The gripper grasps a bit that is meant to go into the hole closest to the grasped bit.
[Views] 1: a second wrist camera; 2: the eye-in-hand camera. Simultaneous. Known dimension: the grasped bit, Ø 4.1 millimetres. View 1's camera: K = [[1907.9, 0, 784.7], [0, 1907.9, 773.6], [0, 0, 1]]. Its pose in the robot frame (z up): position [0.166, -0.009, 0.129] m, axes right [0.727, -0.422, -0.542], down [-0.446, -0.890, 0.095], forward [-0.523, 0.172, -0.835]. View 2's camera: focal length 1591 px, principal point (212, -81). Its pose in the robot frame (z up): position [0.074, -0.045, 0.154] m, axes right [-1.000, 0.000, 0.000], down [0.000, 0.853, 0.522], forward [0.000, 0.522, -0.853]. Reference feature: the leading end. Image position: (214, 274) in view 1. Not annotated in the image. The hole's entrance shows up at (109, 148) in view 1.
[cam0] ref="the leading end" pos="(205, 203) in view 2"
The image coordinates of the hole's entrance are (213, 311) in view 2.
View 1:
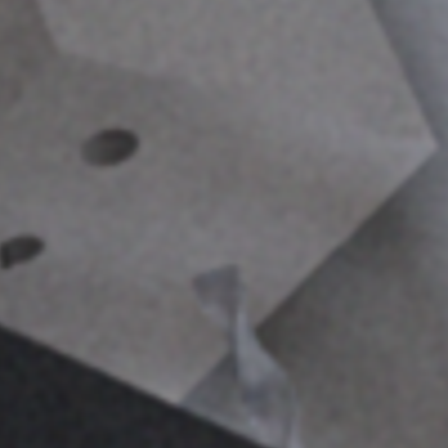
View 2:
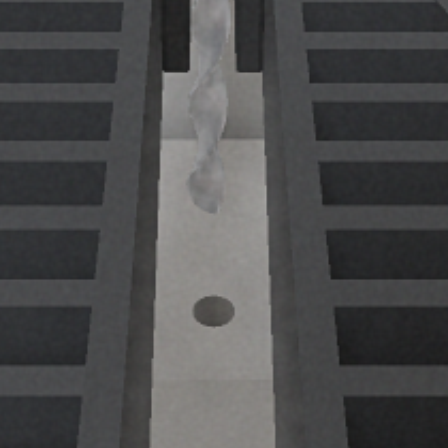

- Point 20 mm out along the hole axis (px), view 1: (206, 372)
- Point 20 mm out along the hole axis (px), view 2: (213, 166)
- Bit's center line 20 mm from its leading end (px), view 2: (208, 46)
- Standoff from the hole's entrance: 11.4 mm
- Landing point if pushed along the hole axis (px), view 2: (205, 283)
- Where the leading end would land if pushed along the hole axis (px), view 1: (159, 150)

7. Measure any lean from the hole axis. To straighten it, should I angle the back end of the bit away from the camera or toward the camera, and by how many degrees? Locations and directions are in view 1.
Toward the camera, 2.0 degrees

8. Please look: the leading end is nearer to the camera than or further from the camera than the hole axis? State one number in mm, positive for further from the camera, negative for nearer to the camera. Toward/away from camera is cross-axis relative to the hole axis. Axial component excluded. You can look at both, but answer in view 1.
2.4

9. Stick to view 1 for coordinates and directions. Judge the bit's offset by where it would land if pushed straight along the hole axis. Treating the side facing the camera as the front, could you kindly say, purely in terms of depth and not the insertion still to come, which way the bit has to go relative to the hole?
Toward the front

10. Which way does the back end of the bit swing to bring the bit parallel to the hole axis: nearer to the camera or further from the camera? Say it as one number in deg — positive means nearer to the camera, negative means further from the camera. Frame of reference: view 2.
1.6

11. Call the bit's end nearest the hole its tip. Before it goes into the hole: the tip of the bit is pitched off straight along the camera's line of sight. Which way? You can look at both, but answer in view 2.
Toward the lens
